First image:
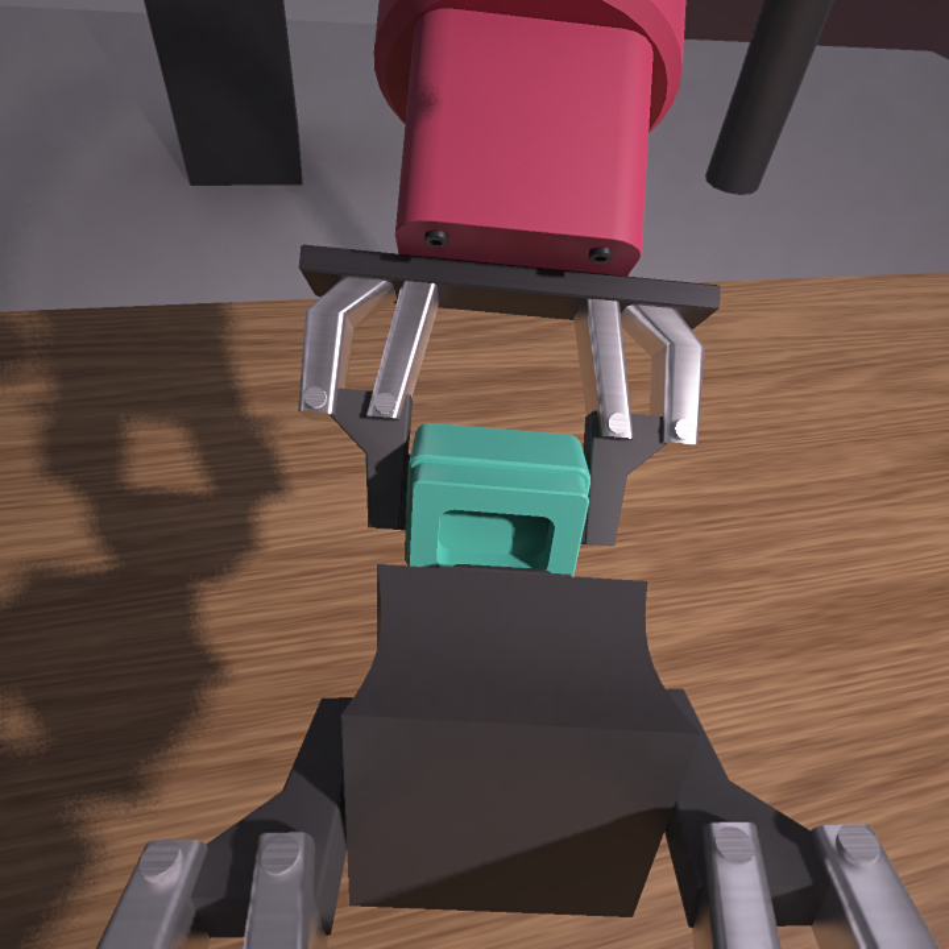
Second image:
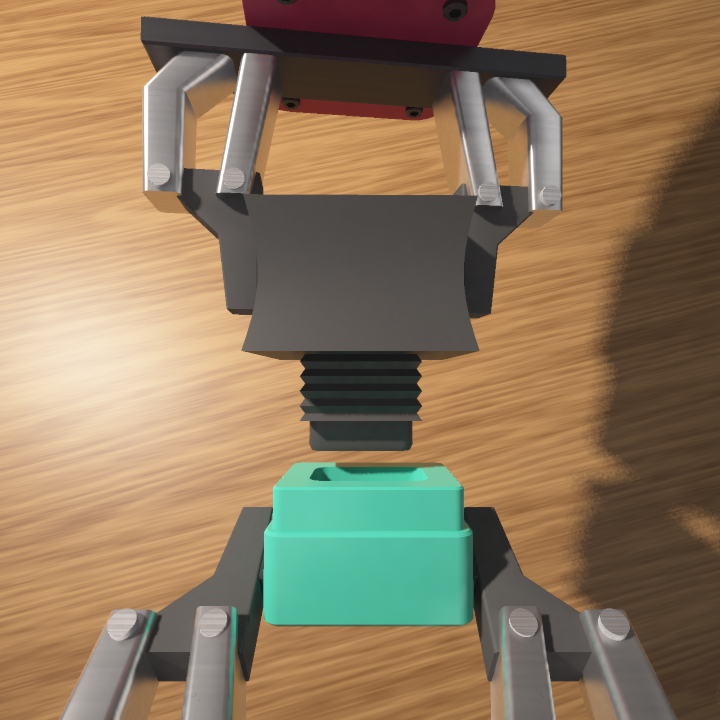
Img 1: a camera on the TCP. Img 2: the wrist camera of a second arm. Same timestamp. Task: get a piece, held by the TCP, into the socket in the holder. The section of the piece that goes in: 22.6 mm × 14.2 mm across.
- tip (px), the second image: [361, 446]
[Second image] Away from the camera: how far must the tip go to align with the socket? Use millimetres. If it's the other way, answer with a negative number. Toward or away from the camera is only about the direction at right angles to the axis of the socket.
-9.2
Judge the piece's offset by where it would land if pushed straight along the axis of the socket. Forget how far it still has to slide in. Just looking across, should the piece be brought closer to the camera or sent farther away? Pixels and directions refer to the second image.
closer
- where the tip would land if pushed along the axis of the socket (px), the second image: [361, 465]
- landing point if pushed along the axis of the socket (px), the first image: [498, 579]
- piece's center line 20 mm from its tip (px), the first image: [501, 665]
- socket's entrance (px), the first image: [494, 543]
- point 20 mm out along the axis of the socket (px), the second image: [368, 377]
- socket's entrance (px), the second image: [368, 473]
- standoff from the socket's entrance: 4.3 mm
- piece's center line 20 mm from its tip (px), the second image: [361, 358]
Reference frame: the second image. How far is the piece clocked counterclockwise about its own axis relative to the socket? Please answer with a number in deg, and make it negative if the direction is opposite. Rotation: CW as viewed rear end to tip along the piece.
0.8
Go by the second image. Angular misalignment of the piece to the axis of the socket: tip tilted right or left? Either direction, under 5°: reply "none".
none
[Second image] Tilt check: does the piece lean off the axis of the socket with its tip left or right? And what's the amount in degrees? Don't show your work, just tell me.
0.0°
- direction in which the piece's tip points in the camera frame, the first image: [0.00, -0.49, 0.87]
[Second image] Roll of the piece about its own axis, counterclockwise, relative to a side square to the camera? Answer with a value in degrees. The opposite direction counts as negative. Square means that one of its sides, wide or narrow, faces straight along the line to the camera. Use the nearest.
-0.2
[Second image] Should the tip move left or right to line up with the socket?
right
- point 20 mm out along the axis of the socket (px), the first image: [496, 610]
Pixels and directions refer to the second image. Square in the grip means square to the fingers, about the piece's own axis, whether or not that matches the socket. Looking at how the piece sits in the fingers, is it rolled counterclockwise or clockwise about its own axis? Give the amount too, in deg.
6.7° clockwise
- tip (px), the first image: [498, 592]
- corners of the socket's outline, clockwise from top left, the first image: [440, 508], [556, 517], [546, 576], [435, 568]
